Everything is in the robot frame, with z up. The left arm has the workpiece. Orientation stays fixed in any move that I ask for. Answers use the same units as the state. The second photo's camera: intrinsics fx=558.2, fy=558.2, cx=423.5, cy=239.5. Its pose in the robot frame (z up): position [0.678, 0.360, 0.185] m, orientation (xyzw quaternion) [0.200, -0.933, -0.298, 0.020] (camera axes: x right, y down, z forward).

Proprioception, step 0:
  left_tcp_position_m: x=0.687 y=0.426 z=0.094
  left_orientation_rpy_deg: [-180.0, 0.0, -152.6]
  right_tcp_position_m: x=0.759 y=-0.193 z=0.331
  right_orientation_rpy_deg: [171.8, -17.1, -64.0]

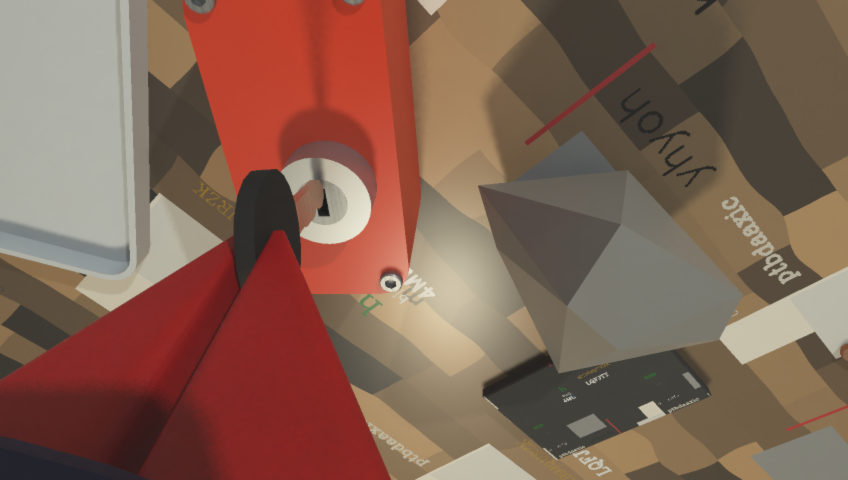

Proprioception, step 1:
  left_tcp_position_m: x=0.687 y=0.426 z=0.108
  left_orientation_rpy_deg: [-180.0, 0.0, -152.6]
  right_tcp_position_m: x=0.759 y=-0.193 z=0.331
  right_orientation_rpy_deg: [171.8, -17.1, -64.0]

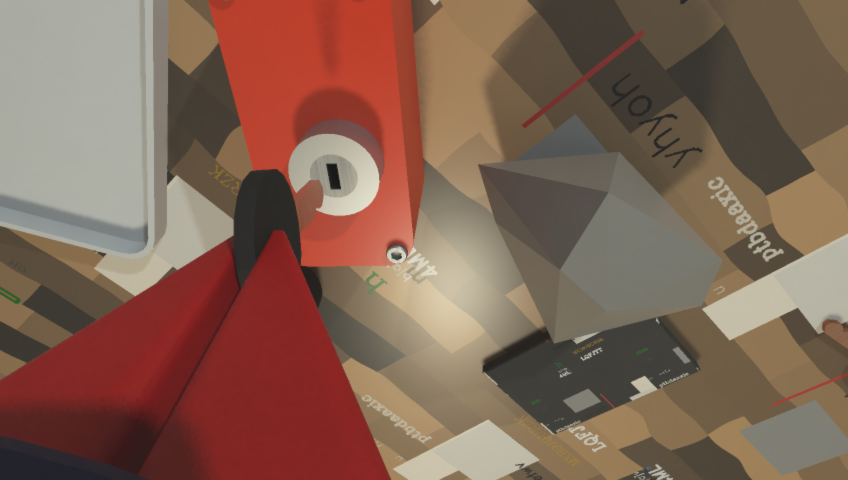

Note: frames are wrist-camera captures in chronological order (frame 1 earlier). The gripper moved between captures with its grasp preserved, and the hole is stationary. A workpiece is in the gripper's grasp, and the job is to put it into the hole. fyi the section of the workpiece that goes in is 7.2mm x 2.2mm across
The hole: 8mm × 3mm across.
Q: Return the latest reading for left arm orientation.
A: [-180.0, 0.0, -152.6]
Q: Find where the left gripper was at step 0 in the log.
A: x=0.687 y=0.426 z=0.094
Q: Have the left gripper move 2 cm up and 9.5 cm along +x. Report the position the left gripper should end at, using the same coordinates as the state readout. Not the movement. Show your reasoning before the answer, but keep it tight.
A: Now at x=0.687 y=0.426 z=0.108
Move by x=0.095 y=0.000 z=0.020
x: 0.687 + 0.095 = 0.782
y: 0.426 + 0.000 = 0.426
z: 0.108 + 0.020 = 0.128
Final answer: x=0.782 y=0.426 z=0.128
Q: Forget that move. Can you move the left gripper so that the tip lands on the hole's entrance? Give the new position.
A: x=0.685 y=0.429 z=0.093
